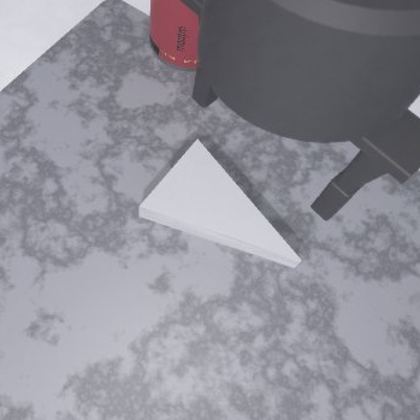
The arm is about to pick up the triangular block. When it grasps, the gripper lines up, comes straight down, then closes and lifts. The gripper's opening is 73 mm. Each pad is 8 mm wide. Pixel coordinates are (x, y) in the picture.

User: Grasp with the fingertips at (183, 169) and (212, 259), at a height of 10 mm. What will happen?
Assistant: A finger hits the triangular block on the way in.
